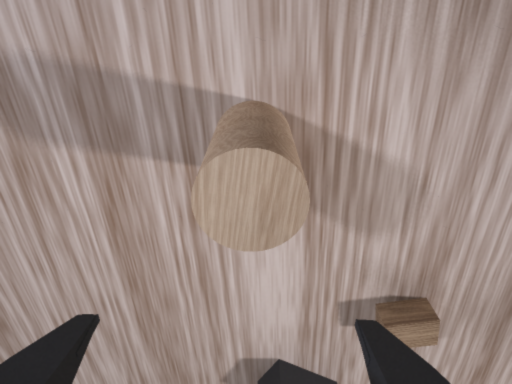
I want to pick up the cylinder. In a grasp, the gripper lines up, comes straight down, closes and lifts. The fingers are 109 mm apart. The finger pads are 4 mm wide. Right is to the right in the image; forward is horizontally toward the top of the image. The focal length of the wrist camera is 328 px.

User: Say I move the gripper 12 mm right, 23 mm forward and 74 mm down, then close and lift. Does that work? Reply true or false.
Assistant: true
